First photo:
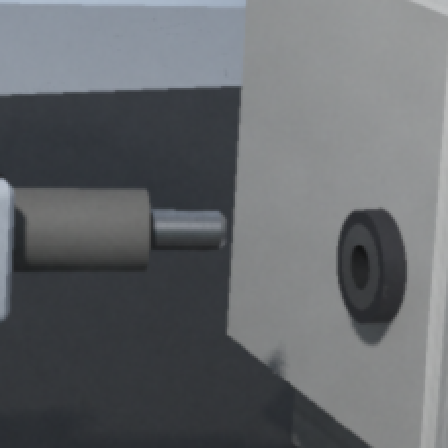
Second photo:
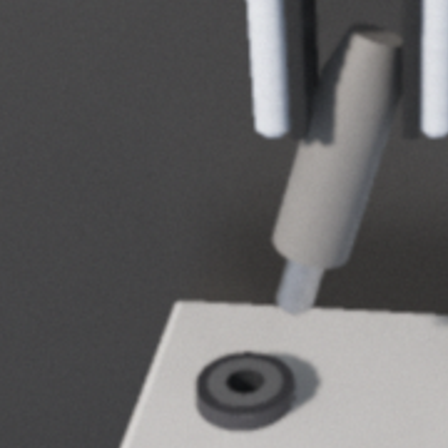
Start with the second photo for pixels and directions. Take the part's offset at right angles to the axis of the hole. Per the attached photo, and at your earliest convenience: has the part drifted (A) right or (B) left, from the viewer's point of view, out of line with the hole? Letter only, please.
A

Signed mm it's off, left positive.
-7 mm

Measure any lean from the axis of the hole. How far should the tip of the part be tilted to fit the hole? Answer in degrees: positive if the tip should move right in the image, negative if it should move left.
+13°

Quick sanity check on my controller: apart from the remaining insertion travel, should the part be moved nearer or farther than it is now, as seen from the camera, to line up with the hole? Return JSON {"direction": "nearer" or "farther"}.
{"direction": "farther"}

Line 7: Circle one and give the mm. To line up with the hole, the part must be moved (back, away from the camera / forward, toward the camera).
Back, away from the camera, 5 mm
